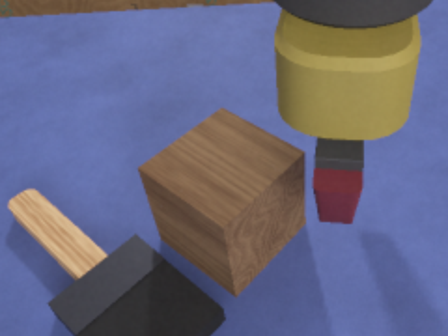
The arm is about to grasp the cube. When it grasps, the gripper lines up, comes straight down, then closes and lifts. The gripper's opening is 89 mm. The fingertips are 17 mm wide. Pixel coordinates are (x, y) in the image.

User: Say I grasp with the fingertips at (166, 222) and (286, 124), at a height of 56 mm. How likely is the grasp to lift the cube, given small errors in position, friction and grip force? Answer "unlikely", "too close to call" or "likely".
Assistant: likely
